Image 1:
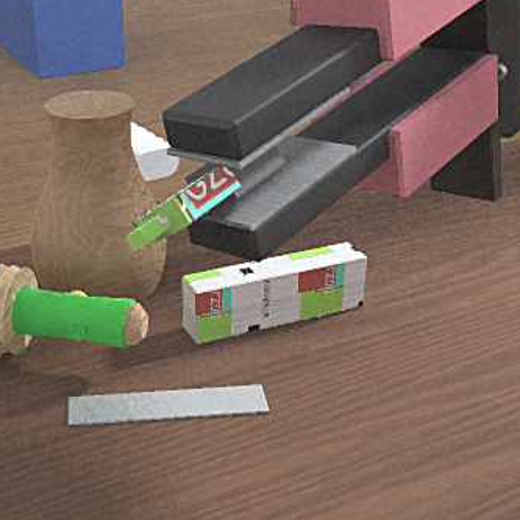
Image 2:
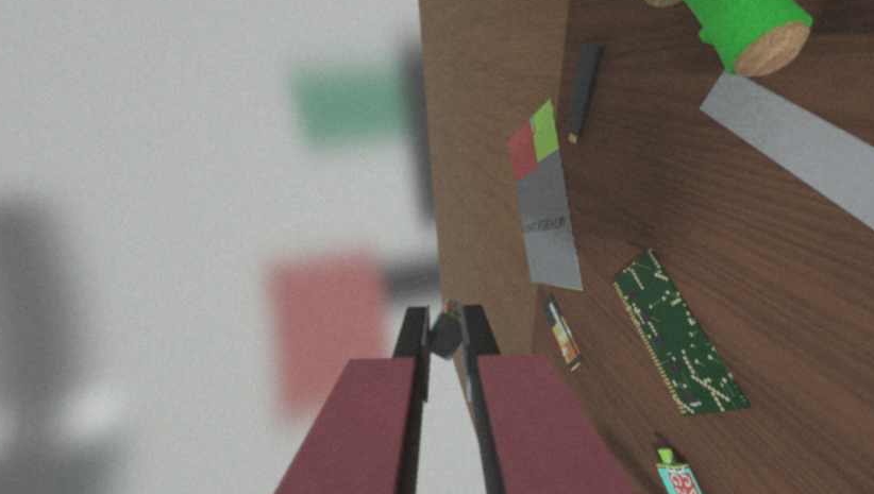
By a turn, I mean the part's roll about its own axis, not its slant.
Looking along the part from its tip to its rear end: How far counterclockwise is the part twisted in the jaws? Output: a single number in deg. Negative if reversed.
32
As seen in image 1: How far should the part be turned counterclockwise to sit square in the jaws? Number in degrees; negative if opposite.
-32
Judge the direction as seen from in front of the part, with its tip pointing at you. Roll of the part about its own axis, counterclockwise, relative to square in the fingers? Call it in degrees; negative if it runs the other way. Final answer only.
32
